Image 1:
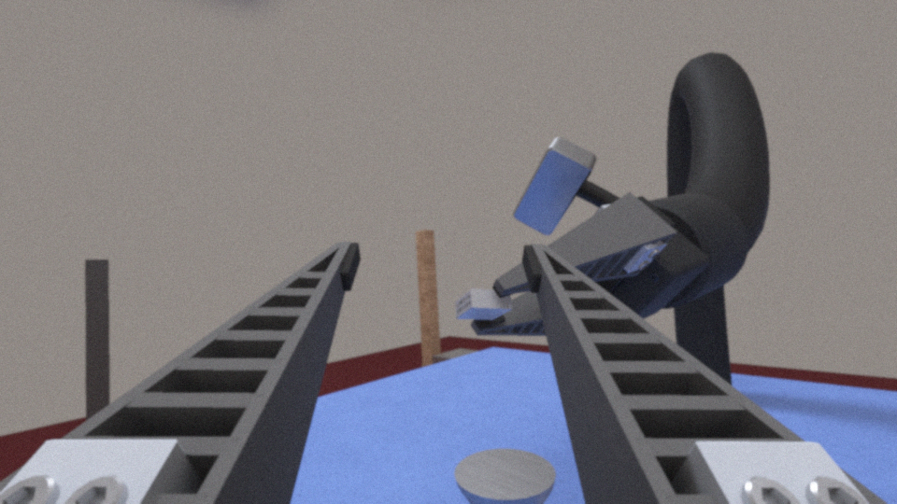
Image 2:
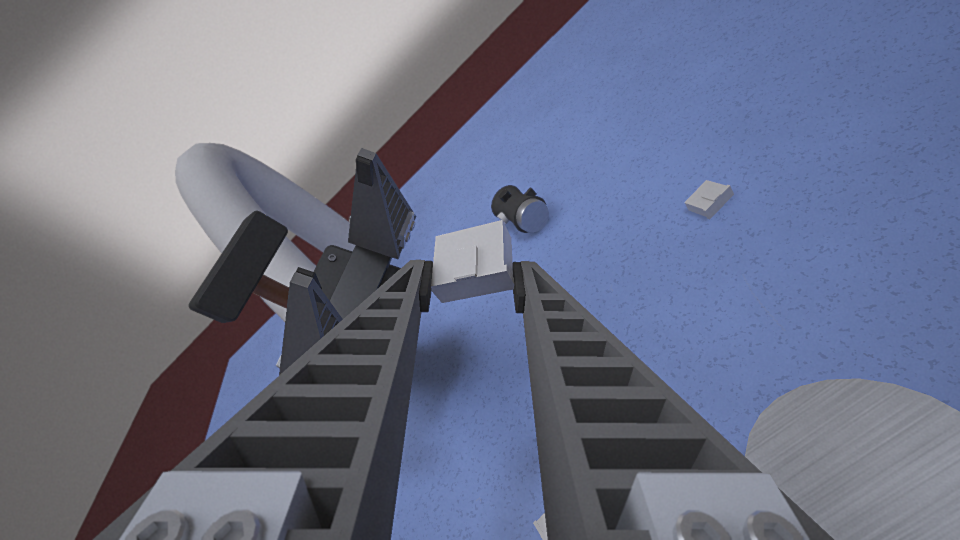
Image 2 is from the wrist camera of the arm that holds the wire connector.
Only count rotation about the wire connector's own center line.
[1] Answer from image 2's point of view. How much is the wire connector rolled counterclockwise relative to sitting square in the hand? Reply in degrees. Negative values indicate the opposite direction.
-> 22
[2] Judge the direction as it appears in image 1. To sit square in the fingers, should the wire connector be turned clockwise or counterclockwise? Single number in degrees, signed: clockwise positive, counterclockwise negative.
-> -22
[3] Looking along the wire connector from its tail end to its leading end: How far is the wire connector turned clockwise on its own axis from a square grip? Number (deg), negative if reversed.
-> -22
